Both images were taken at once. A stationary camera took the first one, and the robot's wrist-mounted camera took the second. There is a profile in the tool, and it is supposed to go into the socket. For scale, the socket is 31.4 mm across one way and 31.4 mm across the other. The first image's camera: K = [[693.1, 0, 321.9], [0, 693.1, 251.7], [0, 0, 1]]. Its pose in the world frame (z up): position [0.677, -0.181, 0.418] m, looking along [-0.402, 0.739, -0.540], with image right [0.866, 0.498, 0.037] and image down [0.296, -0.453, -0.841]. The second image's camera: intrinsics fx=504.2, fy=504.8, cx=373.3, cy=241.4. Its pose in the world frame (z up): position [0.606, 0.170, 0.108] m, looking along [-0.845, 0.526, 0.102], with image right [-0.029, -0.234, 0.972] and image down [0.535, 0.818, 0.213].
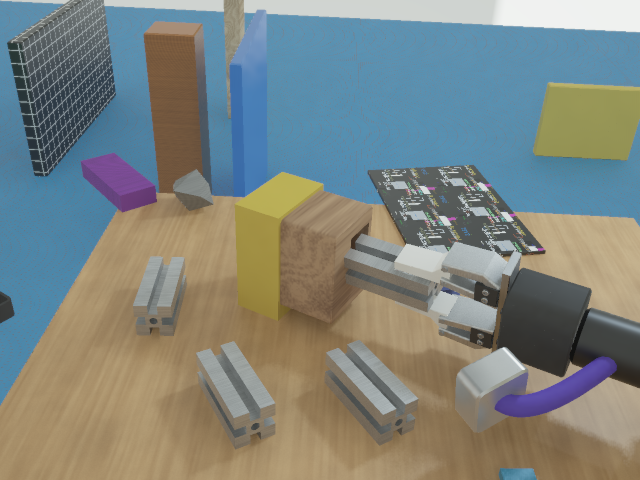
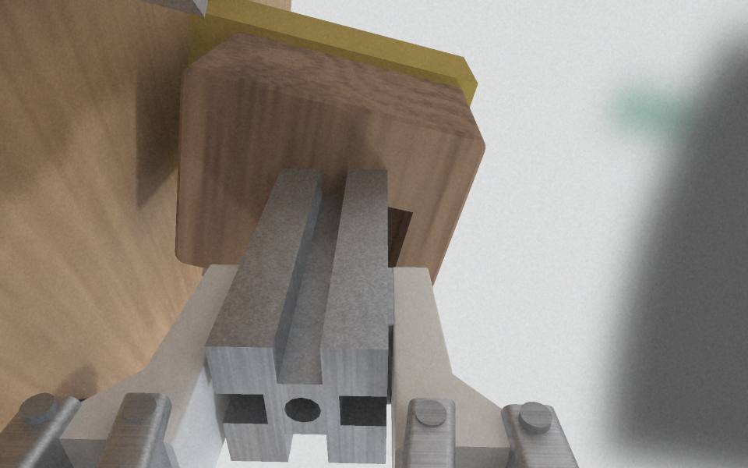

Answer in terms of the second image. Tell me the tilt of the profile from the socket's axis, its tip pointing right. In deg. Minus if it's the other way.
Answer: 0
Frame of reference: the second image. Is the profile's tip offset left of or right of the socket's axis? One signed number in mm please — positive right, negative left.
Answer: -6
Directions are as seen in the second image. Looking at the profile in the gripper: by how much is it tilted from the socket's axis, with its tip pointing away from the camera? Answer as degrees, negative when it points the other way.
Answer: +1
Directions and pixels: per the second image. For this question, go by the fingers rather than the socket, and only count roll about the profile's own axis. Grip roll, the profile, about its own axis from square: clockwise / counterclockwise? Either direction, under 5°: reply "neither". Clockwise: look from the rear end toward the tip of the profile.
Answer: neither
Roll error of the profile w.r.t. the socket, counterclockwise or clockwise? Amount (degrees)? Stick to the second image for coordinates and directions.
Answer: counterclockwise, 13°
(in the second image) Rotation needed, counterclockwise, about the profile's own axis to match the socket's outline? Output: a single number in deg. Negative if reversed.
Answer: -13
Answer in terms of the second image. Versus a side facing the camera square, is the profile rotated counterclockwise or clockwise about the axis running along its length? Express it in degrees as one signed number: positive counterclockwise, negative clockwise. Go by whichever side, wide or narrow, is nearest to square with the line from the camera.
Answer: +11
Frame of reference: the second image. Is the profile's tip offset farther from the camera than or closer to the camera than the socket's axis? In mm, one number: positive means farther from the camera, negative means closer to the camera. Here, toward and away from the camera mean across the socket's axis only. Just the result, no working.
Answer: -10
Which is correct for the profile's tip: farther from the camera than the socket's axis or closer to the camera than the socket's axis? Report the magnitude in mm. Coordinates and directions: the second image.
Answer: closer, 10 mm
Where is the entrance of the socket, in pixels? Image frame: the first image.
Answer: [359, 246]
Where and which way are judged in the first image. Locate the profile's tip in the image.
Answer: [353, 258]
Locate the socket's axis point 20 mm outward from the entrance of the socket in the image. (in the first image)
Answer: [381, 254]
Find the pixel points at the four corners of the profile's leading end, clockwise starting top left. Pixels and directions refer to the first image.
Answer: [361, 233], [363, 259], [346, 283], [343, 257]
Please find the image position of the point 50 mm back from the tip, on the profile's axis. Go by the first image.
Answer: [410, 277]
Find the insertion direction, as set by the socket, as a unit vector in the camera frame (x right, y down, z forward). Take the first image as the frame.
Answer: [-0.87, -0.30, 0.40]
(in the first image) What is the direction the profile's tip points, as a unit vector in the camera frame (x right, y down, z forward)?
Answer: [-0.86, -0.30, 0.41]
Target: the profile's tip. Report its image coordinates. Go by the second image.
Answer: [336, 215]
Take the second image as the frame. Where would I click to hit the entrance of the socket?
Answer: [350, 244]
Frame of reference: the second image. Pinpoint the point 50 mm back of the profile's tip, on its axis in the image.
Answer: [316, 328]
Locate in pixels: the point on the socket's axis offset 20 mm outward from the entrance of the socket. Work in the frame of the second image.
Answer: [345, 283]
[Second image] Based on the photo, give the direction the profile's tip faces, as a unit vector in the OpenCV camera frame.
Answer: [0.02, -0.53, 0.85]
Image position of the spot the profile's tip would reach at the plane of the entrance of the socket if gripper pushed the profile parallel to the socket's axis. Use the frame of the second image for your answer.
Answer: [336, 214]
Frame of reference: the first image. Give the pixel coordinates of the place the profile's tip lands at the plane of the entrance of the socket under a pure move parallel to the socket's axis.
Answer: [353, 258]
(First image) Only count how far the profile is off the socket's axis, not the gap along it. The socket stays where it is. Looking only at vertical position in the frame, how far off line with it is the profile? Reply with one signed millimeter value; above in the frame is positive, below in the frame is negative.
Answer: -10 mm
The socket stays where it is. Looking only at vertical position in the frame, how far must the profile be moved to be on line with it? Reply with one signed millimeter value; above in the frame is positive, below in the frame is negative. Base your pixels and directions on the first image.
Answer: +10 mm
